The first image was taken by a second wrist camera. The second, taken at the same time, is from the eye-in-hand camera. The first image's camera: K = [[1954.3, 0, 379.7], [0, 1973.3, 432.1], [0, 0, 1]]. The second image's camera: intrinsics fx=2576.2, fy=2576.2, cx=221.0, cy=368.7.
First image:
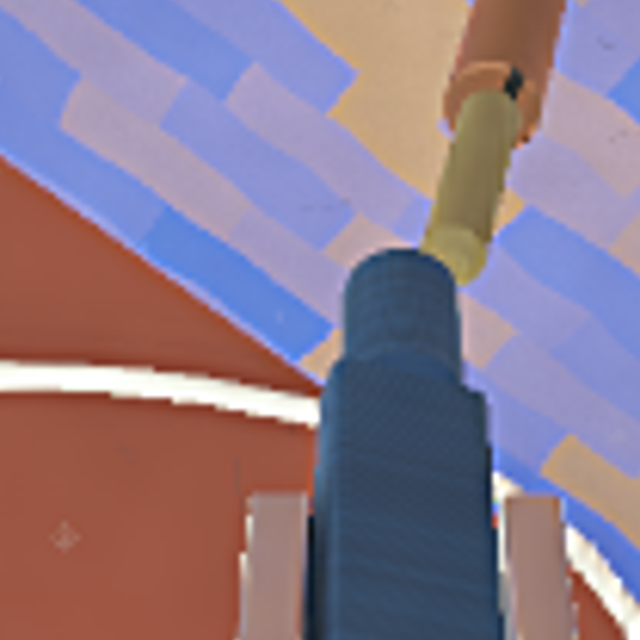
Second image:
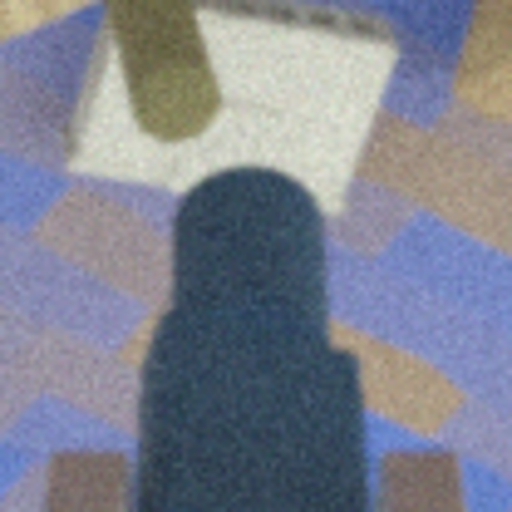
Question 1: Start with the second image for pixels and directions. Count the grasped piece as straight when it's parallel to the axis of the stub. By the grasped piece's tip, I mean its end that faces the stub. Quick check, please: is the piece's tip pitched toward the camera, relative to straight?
No
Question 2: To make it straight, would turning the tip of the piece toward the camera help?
Yes
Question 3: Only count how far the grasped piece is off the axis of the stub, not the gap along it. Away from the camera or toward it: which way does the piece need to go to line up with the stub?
toward
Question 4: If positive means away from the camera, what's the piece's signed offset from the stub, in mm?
+3.6 mm
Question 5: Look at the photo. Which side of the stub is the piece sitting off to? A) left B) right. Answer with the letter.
B
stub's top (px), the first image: (450, 264)
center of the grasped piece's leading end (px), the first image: (400, 297)
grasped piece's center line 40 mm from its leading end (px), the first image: (405, 558)
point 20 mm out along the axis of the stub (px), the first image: (422, 367)
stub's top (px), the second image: (180, 114)
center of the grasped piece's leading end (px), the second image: (248, 227)
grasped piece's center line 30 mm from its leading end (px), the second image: (252, 473)
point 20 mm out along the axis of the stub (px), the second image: (221, 259)
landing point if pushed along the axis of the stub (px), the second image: (222, 142)
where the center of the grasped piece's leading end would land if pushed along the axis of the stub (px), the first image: (418, 237)
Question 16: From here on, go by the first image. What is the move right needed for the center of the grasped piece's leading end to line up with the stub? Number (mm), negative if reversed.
+4.0
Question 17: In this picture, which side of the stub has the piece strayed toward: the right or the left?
It has strayed toward the left.
